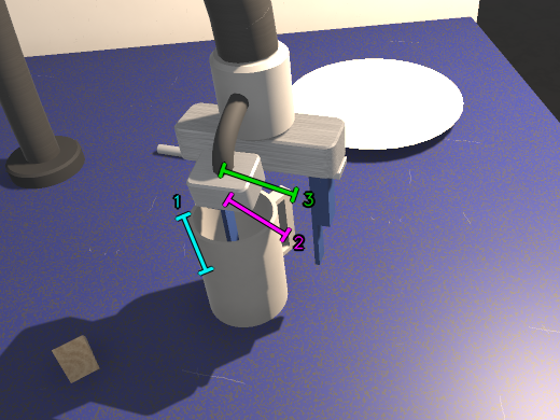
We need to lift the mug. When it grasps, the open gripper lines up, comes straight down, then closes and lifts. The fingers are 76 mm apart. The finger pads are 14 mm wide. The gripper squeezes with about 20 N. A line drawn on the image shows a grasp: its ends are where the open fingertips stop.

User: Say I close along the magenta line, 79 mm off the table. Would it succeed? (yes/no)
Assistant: yes
